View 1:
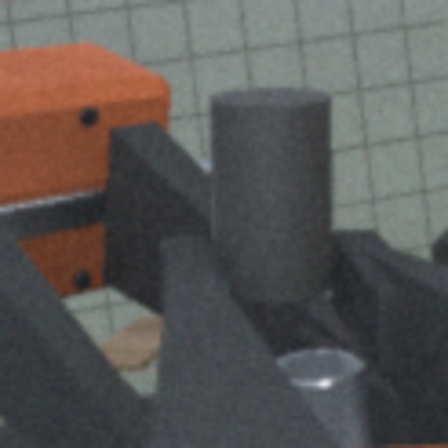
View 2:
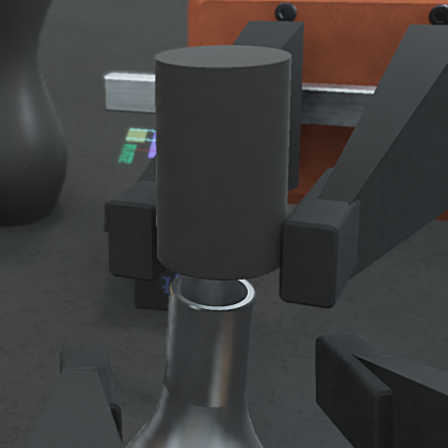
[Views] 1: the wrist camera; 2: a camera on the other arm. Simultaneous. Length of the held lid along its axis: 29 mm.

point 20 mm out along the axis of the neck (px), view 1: [297, 228]
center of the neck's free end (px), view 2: [212, 288]
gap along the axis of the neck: 10.2 mm
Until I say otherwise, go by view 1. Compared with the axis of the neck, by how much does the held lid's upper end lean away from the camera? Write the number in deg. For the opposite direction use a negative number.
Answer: -3.3
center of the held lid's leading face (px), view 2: [220, 256]
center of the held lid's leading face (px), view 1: [273, 284]
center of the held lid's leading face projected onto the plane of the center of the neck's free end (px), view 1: [281, 350]
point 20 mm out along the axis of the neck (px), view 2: [222, 168]
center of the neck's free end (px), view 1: [314, 366]
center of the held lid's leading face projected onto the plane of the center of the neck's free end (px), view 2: [215, 318]
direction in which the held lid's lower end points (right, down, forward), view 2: [0.03, 0.96, 0.29]
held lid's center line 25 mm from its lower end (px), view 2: [222, 82]
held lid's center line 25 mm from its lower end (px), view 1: [270, 120]
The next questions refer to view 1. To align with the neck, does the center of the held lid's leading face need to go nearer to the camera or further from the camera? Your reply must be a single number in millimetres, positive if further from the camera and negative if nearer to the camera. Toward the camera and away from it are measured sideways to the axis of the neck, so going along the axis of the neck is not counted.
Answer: -7.7
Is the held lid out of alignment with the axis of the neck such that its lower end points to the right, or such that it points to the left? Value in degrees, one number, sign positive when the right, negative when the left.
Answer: -6.0
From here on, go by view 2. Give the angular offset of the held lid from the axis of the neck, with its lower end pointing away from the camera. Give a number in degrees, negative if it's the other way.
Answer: -5.6
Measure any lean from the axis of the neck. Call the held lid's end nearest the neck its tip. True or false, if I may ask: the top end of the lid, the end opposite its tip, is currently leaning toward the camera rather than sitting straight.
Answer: False
